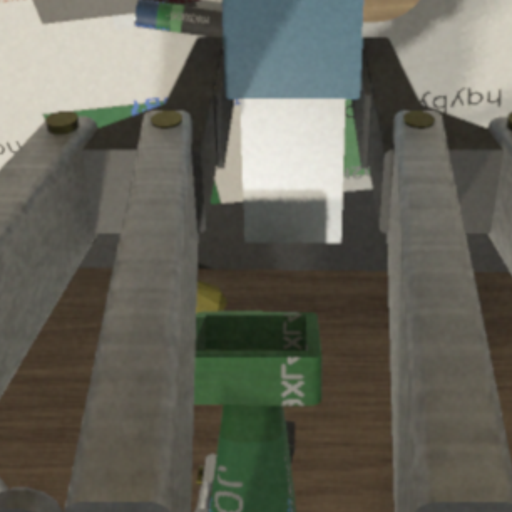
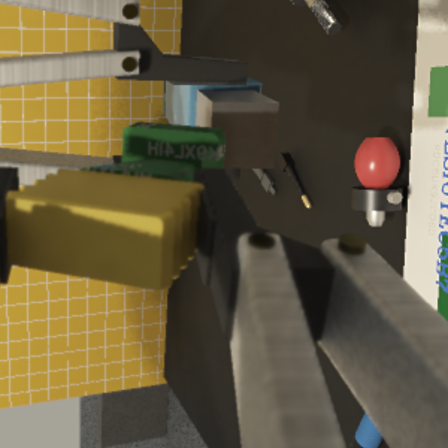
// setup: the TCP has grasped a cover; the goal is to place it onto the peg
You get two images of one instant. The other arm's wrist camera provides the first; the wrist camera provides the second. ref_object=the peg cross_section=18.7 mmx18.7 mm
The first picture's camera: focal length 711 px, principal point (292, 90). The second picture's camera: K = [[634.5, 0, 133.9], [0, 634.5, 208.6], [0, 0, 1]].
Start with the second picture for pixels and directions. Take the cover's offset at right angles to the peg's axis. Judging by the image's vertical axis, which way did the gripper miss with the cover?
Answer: Down

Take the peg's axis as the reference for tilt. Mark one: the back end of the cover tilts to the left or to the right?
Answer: left

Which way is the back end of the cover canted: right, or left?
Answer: It's canted left.

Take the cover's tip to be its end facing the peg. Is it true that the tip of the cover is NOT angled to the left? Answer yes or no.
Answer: yes

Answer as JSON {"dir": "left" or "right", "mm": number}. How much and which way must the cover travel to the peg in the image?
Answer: {"dir": "right", "mm": 20.0}

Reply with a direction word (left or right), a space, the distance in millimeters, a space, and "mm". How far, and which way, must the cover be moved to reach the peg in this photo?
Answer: right 20.0 mm
